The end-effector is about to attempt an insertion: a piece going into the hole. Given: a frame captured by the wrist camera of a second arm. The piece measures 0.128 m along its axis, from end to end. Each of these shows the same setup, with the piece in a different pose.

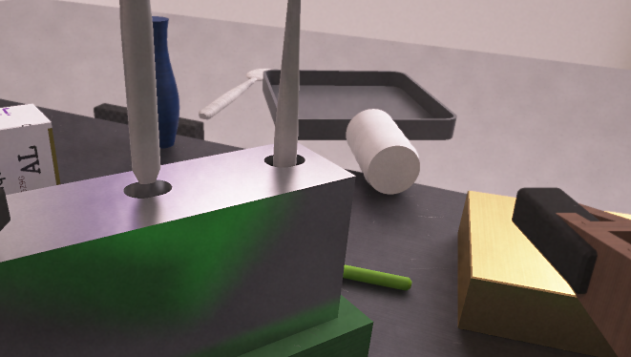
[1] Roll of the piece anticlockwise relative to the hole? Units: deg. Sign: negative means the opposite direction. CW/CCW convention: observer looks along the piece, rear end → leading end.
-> 0
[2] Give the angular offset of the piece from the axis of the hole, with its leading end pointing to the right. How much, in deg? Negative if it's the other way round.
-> 0
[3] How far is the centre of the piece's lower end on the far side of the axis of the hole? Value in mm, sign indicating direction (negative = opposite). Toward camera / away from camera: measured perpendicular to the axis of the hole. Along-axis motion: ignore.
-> 0.0
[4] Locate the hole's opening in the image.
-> (147, 188)
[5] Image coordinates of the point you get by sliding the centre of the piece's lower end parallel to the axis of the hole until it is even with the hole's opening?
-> (147, 188)
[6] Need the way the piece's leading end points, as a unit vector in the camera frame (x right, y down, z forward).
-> [-0.04, 0.87, 0.49]
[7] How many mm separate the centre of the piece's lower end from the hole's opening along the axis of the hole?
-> 2.4 mm

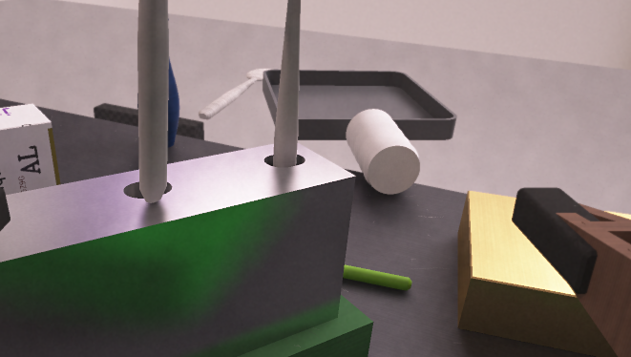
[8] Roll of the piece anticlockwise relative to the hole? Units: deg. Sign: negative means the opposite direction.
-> 20
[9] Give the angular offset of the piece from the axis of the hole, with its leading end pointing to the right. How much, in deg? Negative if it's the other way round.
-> -3
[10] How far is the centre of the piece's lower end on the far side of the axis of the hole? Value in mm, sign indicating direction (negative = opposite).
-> -8.6
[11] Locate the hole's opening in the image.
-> (147, 188)
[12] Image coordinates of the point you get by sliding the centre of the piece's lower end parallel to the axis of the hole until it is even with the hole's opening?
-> (153, 201)
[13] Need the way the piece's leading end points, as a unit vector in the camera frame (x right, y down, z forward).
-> [-0.11, 0.83, 0.55]
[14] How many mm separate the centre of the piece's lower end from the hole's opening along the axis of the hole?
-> 0.8 mm
